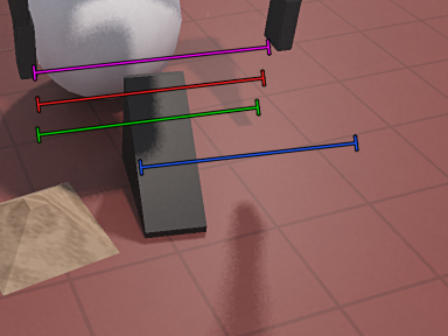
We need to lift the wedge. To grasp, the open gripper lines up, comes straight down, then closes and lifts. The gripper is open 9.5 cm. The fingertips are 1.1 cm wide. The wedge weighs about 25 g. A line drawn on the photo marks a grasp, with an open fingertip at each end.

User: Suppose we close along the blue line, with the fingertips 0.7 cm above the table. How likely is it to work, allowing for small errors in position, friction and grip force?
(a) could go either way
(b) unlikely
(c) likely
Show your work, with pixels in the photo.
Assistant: Open fingertips: (140, 167) and (356, 143)
Way in: a finger hits the wedge at (137, 104).
Answer: b
